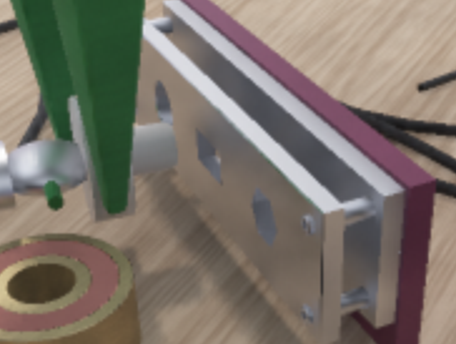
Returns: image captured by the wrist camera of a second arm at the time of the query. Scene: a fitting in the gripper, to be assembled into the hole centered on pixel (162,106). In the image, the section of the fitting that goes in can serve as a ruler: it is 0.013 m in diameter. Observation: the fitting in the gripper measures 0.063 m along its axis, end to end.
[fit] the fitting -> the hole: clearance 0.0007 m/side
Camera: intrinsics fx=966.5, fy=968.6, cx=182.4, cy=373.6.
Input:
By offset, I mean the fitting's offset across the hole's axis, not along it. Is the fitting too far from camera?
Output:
No

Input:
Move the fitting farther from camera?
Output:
Yes

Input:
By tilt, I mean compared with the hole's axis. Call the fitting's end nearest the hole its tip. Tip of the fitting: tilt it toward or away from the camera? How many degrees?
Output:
Away, 6.8°

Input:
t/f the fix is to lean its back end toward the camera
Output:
true

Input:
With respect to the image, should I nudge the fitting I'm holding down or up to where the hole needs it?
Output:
up

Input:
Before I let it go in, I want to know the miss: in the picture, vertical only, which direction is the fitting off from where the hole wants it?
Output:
Down

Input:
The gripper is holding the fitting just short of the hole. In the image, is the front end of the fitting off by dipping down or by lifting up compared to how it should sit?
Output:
down

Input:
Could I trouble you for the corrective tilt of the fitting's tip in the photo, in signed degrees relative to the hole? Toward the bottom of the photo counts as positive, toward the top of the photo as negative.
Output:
-3.7°

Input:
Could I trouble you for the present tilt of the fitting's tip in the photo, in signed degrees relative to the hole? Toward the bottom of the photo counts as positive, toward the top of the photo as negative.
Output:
+3.7°
